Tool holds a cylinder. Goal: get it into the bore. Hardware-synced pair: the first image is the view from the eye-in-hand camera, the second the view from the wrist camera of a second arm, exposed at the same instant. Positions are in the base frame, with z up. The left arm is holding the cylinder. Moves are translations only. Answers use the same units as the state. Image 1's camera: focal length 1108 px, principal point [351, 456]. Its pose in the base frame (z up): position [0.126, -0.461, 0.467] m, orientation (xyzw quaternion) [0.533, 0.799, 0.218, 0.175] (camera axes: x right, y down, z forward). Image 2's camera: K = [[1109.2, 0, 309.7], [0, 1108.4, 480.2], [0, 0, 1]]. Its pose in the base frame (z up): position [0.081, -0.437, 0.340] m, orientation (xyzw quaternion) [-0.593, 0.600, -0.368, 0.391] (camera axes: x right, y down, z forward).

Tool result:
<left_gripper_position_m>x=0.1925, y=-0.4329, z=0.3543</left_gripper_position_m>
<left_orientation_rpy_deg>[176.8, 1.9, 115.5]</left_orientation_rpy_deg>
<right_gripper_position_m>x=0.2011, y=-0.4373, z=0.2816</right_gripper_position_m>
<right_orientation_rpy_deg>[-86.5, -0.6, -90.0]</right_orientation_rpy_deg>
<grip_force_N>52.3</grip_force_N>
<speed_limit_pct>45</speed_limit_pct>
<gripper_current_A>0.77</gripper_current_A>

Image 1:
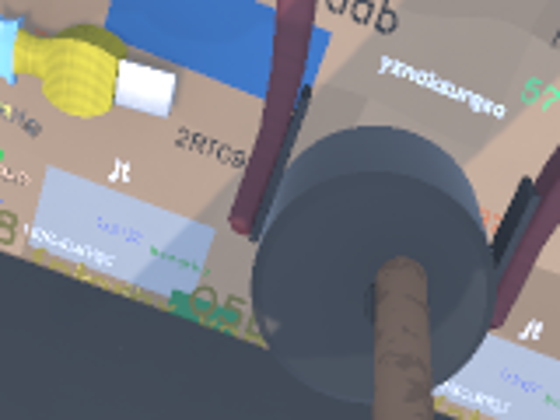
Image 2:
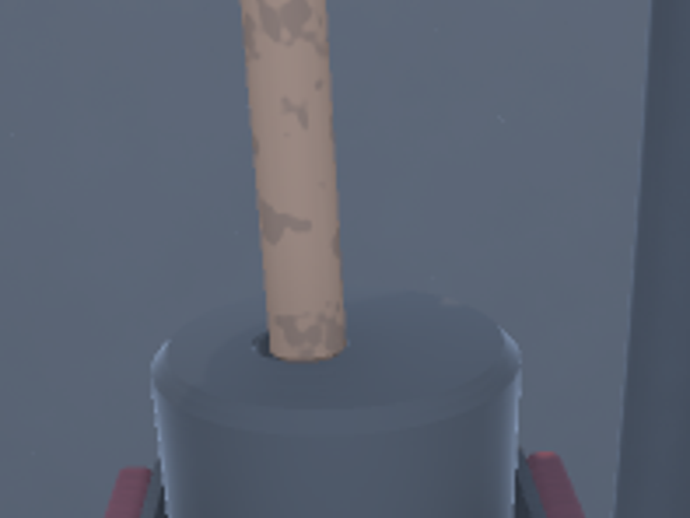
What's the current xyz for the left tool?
x=0.1925, y=-0.4329, z=0.3543
